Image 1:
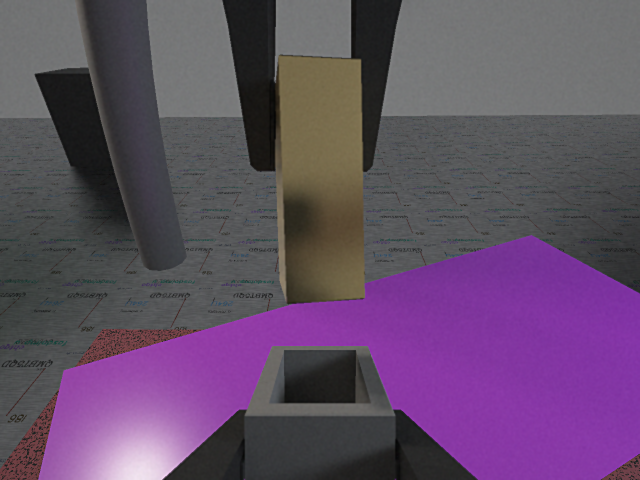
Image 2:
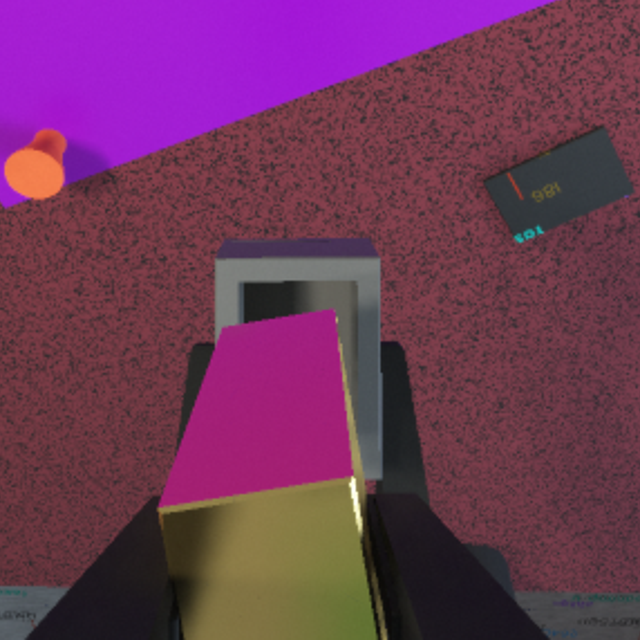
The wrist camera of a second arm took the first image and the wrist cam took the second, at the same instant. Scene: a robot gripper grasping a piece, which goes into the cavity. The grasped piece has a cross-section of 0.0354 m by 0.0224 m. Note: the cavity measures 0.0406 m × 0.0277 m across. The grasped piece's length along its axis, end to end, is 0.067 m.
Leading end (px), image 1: (316,289)
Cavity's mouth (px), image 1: (319,372)
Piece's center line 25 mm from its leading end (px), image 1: (314,213)
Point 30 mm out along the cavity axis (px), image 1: (319,281)
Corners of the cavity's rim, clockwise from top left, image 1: (284,350), (355,350), (371,403), (268,403)
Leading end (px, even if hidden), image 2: (293,405)
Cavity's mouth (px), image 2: (298,369)
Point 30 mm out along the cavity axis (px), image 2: (299,421)
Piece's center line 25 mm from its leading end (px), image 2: (290,466)
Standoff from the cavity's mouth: 26.9 mm
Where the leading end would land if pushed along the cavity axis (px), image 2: (293,360)
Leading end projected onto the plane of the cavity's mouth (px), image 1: (316,369)
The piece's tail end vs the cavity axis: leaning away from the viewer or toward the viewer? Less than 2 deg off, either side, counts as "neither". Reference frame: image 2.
neither
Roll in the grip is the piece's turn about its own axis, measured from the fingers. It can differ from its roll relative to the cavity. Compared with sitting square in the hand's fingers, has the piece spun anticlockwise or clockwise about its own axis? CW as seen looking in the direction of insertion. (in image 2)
Anticlockwise
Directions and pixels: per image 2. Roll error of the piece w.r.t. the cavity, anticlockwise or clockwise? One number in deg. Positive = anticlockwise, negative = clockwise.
9.6
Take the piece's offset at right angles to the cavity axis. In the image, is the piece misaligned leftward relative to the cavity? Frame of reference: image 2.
Yes
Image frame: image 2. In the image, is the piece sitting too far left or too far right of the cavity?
Left
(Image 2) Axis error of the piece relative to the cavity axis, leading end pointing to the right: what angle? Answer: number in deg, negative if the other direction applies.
1.5
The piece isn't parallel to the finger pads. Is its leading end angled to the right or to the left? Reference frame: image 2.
Right
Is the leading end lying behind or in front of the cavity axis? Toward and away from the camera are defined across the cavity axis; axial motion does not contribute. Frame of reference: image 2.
In front
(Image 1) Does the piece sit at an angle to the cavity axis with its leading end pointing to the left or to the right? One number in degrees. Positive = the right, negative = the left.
1.5
